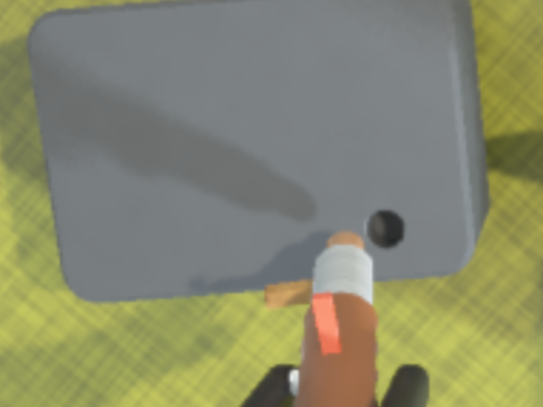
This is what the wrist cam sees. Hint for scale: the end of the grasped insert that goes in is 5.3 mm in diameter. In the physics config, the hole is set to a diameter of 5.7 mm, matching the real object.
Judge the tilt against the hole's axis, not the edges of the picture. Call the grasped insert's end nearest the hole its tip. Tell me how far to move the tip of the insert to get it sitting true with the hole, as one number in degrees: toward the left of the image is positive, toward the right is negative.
-9°
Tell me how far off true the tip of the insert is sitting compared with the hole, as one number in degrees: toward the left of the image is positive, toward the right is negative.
9°
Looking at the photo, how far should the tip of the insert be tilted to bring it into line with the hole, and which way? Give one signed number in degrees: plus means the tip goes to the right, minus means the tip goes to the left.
9°
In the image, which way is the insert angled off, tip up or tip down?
Tip up
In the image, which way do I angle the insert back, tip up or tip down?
Tip down
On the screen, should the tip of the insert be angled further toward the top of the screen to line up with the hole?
No
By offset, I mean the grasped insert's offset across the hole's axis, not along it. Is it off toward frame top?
No
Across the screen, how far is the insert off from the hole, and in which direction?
4.7 mm to the left
